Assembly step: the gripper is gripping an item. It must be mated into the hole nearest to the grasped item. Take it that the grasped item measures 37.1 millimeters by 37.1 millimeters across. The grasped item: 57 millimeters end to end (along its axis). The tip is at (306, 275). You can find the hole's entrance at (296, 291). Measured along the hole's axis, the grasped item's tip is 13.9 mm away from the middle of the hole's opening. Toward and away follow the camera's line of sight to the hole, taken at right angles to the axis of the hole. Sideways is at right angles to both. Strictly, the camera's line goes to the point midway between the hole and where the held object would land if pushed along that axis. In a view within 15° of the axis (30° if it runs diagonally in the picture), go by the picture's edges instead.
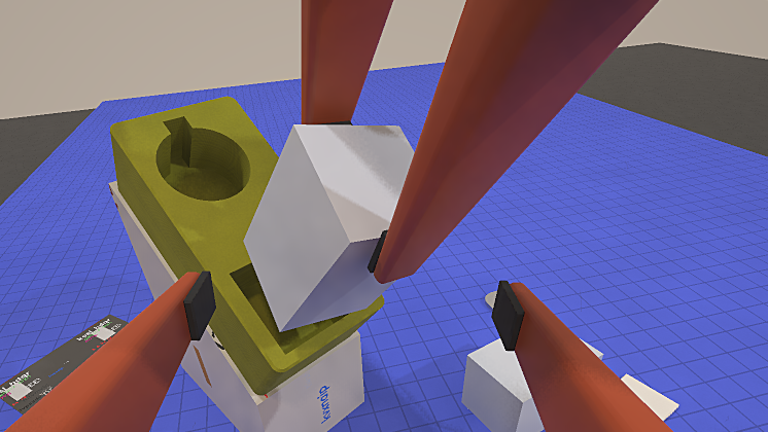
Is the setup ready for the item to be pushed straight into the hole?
No. Swing the item's rear end 2° left and 5° closer to the camera, pivoting on its tip. Roll it 14° counterclockwise, as seen from its rear end. Then guide it straight in.
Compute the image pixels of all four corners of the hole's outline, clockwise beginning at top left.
(229, 273), (306, 236), (359, 307), (285, 354)
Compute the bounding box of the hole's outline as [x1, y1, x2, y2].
[229, 236, 359, 354]
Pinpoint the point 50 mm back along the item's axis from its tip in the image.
(366, 192)
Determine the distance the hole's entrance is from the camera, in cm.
17.9 cm
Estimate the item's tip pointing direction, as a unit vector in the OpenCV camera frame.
[-0.42, 0.46, 0.78]
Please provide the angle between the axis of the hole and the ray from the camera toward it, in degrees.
29°
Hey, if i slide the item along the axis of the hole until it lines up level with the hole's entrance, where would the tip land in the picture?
(297, 290)
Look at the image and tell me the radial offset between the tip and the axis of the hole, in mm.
0.2 mm
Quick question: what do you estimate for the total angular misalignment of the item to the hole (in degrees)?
6°
